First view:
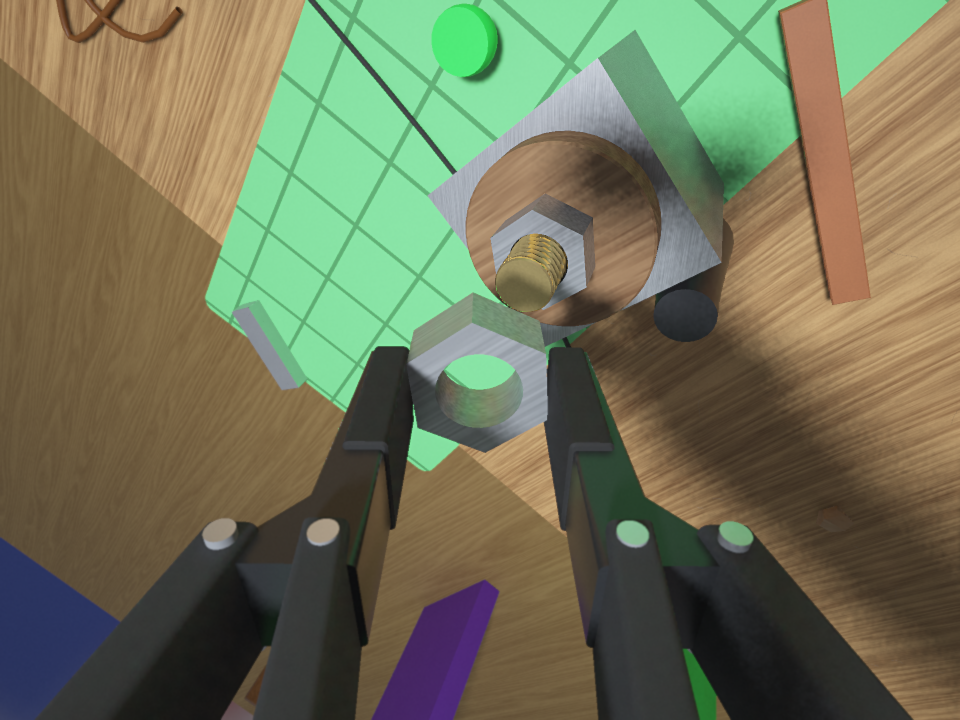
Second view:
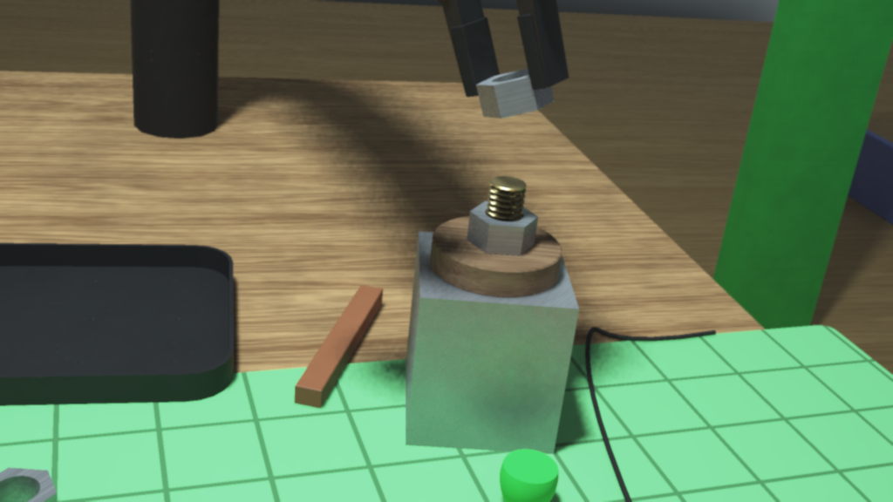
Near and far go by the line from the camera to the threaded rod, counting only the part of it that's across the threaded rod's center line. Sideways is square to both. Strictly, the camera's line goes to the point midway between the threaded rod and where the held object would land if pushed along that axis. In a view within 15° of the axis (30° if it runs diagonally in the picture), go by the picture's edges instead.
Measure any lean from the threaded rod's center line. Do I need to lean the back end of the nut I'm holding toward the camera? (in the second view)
Yes.
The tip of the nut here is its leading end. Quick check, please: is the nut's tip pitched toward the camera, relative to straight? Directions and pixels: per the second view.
Yes
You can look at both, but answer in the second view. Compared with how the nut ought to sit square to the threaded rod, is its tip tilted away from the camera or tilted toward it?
Toward it
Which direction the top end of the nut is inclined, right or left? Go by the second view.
It is inclined to the left.
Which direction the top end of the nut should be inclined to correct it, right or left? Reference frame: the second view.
It should be inclined to the right.
